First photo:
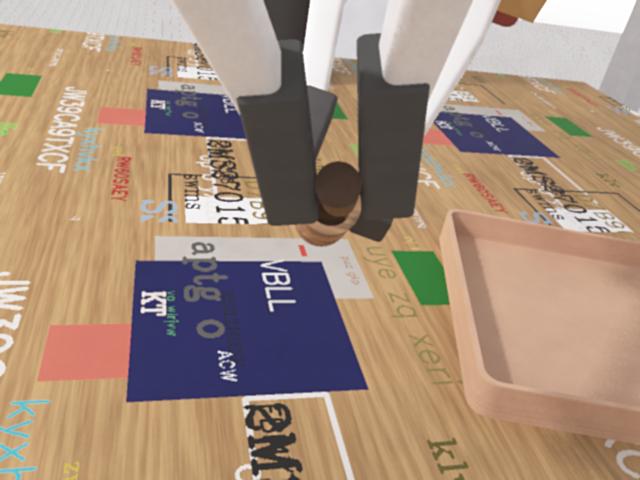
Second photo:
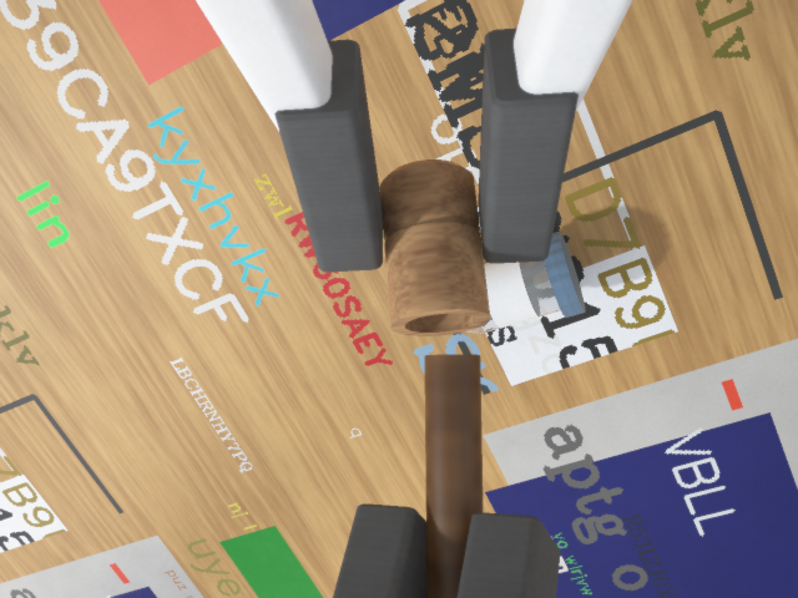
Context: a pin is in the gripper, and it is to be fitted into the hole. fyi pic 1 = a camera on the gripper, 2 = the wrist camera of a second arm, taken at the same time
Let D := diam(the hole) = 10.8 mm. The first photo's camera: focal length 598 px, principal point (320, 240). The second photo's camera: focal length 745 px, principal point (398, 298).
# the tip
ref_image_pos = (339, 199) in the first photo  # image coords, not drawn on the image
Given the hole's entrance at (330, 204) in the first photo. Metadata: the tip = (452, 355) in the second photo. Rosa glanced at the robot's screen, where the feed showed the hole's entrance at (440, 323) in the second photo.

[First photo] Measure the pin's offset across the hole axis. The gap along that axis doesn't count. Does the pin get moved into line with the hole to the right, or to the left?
left
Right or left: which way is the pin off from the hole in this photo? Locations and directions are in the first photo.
It's off to the right.
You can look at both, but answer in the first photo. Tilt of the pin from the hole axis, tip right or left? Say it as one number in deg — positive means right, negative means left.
8
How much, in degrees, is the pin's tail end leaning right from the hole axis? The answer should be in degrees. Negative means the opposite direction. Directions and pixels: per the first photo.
-8
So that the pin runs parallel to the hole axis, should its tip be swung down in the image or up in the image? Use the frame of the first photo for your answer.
down
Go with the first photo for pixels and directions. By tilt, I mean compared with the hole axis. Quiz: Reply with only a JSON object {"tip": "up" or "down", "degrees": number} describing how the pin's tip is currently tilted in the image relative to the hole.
{"tip": "up", "degrees": 8}
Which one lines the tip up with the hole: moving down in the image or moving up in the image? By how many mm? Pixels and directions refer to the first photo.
down, 0.2 mm
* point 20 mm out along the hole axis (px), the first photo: (342, 185)
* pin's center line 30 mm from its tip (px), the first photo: (338, 187)
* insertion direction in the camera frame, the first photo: [-0.10, 0.14, 0.99]
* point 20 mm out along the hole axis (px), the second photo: (454, 459)
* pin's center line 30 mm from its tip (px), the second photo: (455, 566)
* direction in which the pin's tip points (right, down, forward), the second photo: [-0.01, -0.99, 0.11]
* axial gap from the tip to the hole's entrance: 5.1 mm
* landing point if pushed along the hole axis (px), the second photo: (448, 321)
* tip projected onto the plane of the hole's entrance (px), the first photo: (336, 203)
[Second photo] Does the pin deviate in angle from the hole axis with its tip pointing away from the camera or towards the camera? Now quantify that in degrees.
towards, 10°
